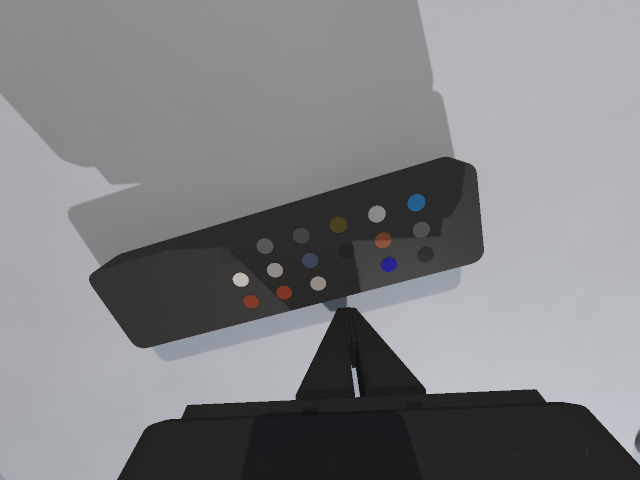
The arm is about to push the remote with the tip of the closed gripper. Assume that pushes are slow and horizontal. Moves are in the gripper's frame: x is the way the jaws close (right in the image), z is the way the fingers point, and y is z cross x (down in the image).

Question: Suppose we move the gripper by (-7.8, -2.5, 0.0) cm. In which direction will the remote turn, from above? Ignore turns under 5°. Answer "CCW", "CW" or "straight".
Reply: CW
